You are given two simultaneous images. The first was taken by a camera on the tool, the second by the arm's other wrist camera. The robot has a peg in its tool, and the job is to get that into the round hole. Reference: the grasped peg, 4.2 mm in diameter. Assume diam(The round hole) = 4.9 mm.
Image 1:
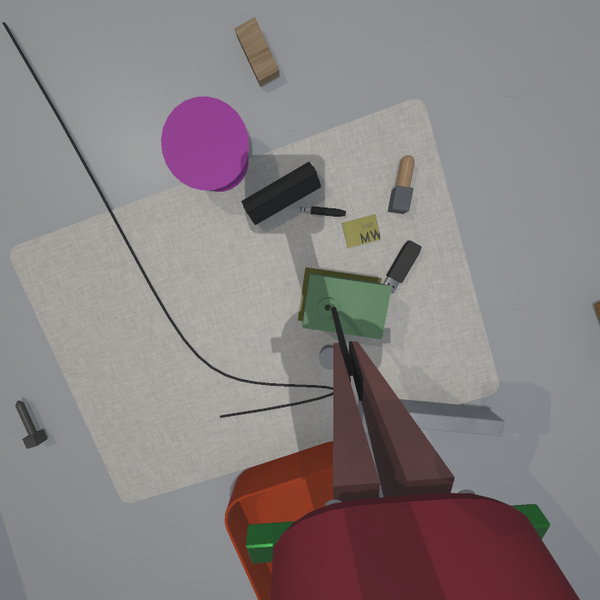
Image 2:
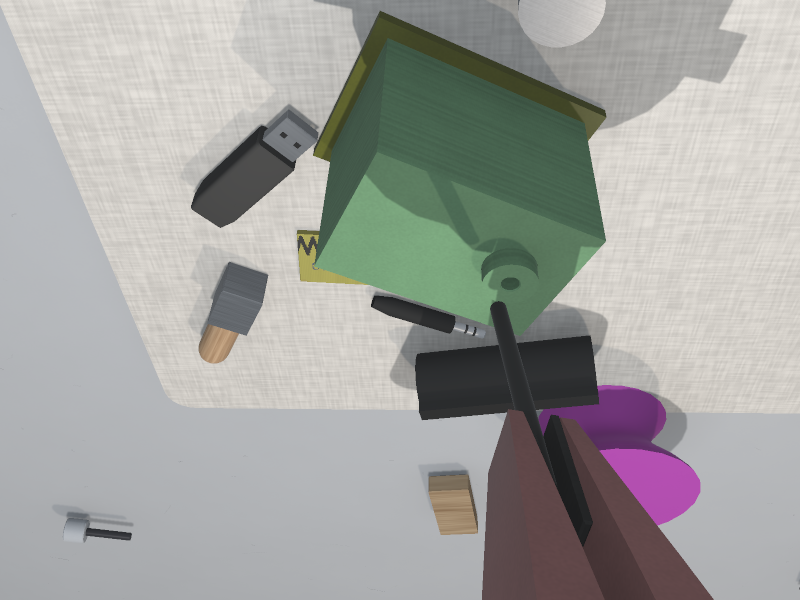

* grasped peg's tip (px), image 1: [333, 309]
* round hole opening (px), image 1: [327, 307]
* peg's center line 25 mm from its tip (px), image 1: [338, 327]
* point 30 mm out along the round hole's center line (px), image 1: [331, 314]
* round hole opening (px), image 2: [510, 284]
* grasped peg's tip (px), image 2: [498, 308]
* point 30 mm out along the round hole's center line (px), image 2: [516, 376]
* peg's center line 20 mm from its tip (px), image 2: [509, 349]
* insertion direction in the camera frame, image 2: [0.04, -0.74, 0.67]
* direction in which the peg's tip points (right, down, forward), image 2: [-0.02, -0.47, 0.88]
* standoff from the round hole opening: 9.2 mm
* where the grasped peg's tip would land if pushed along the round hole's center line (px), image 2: [496, 282]
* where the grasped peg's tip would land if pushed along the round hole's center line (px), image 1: [332, 307]
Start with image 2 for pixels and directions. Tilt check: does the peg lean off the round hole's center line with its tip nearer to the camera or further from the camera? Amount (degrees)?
20° further
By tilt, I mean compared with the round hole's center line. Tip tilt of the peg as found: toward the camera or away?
As found, the tip is tilted 20° away from the camera.
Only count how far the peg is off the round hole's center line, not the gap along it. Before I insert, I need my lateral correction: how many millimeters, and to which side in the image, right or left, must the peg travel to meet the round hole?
3.5 mm, right
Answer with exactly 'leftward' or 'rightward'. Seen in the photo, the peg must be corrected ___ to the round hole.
rightward
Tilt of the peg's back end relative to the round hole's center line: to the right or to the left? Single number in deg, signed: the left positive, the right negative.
-6
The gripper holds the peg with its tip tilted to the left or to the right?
The tip is tilted to the left.
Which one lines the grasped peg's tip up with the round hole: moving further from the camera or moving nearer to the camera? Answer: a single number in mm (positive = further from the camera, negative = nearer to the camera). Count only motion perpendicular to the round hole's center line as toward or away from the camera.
1.1
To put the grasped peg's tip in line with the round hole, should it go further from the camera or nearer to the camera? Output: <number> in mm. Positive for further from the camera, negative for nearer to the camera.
1.1
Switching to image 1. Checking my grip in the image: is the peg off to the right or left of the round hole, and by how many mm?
Right, 3.6 mm
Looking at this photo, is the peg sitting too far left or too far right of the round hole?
It's sitting too far right.
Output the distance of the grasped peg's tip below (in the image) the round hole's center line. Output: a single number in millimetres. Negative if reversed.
-0.4
